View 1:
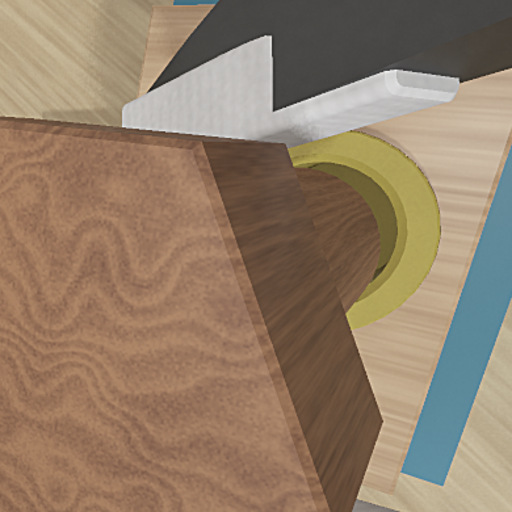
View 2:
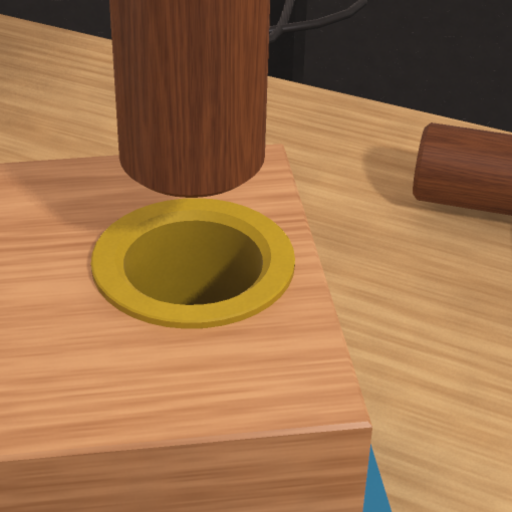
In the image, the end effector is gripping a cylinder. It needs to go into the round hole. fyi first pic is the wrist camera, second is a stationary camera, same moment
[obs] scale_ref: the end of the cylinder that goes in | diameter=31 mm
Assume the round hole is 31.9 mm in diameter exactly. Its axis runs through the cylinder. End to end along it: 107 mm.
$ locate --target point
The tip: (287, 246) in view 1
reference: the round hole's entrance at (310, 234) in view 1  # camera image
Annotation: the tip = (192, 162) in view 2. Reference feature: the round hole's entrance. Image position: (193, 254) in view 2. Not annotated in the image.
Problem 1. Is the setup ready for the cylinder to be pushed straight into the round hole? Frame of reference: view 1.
Yes. It's lined up and straight, so slide it straight in.
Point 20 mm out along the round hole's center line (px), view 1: (290, 244)
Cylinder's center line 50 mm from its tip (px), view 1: (209, 286)
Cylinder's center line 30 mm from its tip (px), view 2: (190, 32)
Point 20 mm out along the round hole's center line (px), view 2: (191, 181)
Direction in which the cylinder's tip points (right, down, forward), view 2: [0.00, 0.78, 0.63]
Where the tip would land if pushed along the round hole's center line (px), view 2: (194, 254)
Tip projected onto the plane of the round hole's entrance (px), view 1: (311, 234)
